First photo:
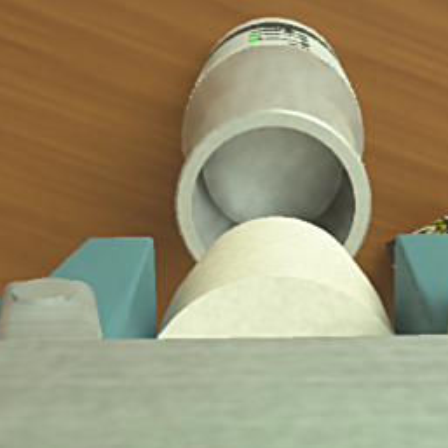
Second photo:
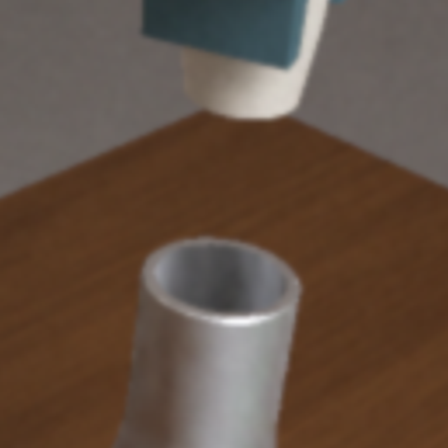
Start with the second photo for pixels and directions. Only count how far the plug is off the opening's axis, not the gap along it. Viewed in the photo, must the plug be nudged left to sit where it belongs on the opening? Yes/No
No
